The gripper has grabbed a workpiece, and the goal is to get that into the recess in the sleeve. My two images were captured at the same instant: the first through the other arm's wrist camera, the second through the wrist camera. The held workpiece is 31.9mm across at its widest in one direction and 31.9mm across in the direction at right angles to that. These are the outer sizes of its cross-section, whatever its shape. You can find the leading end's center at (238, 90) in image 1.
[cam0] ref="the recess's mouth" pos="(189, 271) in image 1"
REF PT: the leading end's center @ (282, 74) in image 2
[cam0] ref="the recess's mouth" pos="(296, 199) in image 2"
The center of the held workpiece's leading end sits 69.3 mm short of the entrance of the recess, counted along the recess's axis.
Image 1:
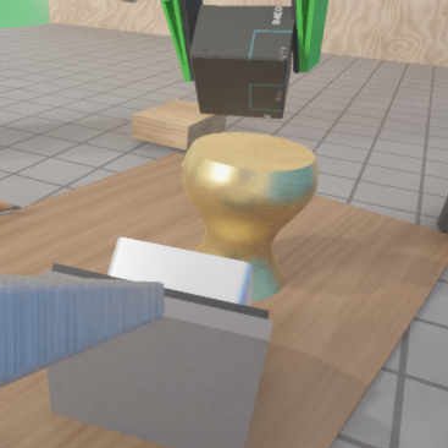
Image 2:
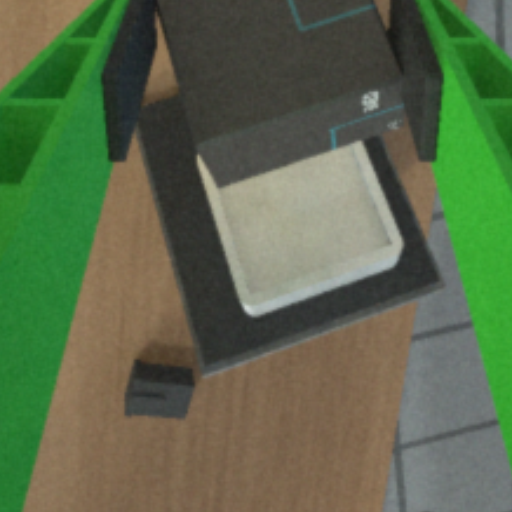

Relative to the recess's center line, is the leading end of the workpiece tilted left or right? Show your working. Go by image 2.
Leading end at (282, 74)
20 mm back along its center line: (269, 22)
If it were straight, that would be at (277, 20)
The difference has a component of 7.4 px left
At about 6.59 px/mm, that's 7.4 / 6.59 = 1.1 mm
Its tail end leans asin(1.1 / 20) = 3° that way, so its leading end points right
Answer: right

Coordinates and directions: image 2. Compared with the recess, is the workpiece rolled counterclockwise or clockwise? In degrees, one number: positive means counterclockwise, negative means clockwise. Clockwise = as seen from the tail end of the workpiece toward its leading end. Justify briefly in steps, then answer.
Across its leading end, its midline runs from (197, 102) to (365, 46)
Matched to the recess, that would run from (197, 104) to (365, 44)
So it's rolled about 1° clockwise
Answer: -1

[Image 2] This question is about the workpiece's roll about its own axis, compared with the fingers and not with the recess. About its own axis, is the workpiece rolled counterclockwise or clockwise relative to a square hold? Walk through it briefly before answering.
Across its leading end, its midline runs from (197, 102) to (365, 46)
Square in the fingers, that would run from (194, 78) to (371, 70)
So it's rolled about 18° counterclockwise
Answer: counterclockwise

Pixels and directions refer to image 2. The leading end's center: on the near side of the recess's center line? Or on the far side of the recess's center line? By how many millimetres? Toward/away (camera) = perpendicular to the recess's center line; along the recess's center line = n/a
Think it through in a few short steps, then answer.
Image 2: leading end at (282, 74), recess at (296, 199)
Image 1: leading end at (238, 90), recess at (189, 271)
Let g be the gap along the axis, d the offset away from image 2's camera, and s the offset to the right in image 2
s ≈ -0.7 mm
In image 2 it looks 21.2 mm out along the axis: 0.28 g + 0.96 d + 0.01 s = 21.2
In image 1 it looks 66.1 mm out along the axis: 0.96 g - 0.24 d + 0.11 s = 66.1
Solving: g = 69.4 mm, d = 1.8 mm
Answer: far side, 1.8 mm
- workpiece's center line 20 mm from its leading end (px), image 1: (248, 42)
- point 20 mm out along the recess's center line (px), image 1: (205, 214)
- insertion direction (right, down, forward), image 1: [-0.26, 0.94, -0.20]
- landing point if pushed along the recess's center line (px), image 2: (293, 191)
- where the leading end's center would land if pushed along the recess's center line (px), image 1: (190, 272)

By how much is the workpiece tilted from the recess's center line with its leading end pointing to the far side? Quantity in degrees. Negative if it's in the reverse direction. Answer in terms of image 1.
-1

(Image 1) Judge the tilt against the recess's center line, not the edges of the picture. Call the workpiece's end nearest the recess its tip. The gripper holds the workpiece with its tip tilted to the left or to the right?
The tip is tilted to the right.

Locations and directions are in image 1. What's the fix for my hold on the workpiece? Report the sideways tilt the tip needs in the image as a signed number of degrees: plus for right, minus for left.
-3°
